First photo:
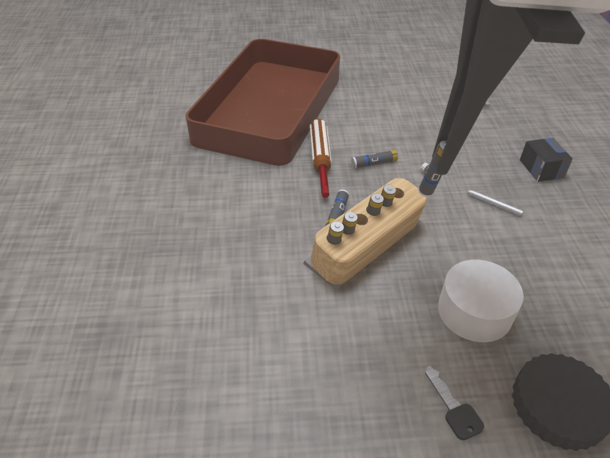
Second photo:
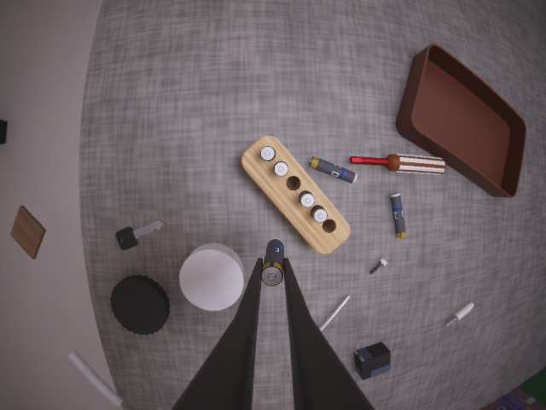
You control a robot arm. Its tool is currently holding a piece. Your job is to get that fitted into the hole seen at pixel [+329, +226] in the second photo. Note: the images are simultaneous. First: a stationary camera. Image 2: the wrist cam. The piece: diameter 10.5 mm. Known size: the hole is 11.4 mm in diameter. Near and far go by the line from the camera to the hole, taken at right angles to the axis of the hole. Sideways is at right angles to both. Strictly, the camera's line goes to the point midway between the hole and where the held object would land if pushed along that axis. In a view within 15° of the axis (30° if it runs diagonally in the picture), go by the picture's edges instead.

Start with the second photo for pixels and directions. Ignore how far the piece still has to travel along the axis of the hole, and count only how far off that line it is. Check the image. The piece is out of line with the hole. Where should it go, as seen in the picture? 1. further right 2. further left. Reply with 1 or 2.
1
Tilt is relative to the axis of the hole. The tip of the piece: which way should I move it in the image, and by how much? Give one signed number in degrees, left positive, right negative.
2°
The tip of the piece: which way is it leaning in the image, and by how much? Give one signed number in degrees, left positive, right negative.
-2°
